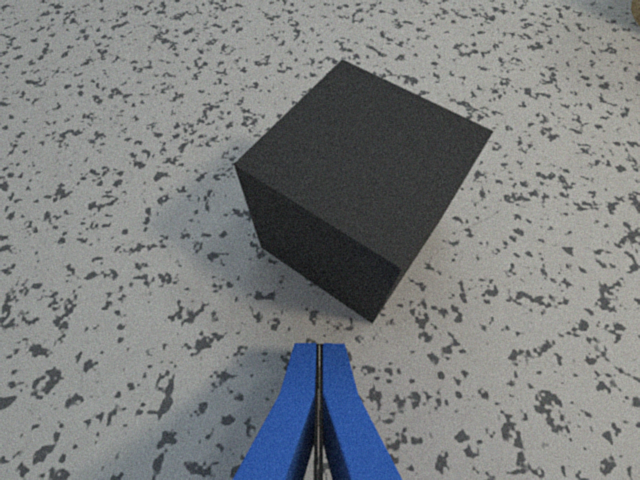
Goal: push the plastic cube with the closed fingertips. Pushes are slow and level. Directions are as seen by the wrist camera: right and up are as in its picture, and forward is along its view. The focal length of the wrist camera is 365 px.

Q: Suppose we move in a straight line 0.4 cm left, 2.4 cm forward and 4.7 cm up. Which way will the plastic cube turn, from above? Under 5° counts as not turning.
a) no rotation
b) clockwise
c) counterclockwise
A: b

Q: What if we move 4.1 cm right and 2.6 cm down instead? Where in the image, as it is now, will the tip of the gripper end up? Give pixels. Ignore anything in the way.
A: (472, 462)

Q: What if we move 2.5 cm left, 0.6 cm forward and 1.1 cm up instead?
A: (232, 319)
